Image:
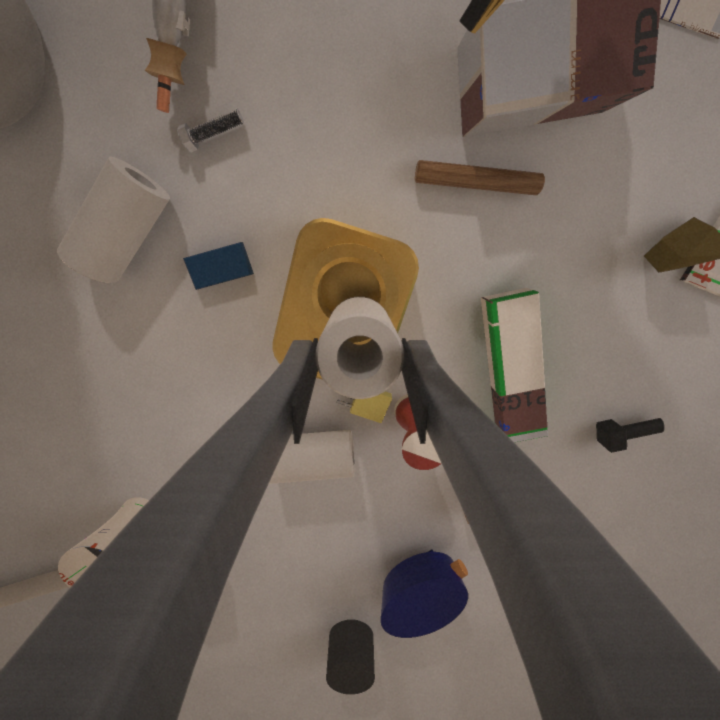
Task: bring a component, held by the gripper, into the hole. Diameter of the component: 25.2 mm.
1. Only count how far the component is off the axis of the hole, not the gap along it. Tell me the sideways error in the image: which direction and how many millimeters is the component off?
Right, 4.3 mm

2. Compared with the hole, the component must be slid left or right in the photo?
Left

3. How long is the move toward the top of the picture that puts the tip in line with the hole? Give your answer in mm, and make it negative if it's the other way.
+12.5

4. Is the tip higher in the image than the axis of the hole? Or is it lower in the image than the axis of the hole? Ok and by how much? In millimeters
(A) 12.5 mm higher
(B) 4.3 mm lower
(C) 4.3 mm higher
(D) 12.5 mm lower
D

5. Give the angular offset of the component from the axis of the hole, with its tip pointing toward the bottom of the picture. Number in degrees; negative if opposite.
+4

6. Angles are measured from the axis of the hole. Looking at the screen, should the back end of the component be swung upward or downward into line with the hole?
downward
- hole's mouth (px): [348, 295]
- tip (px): [359, 328]
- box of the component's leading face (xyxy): [328, 297, 390, 358]
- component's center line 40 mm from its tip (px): [359, 351]
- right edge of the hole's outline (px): [381, 295]
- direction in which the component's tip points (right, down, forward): [0.00, -0.26, 0.97]
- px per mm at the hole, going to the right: 2.5
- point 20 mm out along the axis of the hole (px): [347, 304]

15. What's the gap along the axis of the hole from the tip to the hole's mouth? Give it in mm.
Unclear when looking along the axis: roughly 0 to 13 mm. A look from the side would help.
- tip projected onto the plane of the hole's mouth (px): [359, 325]
